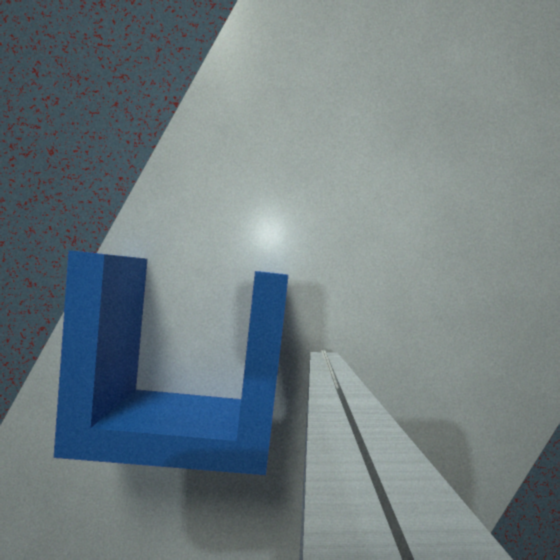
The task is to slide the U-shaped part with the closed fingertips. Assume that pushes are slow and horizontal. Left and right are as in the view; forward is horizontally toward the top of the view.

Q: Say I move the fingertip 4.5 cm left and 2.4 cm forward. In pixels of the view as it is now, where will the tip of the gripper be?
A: (240, 319)

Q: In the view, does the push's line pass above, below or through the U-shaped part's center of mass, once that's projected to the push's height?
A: Above it

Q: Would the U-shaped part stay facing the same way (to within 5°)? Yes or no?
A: No
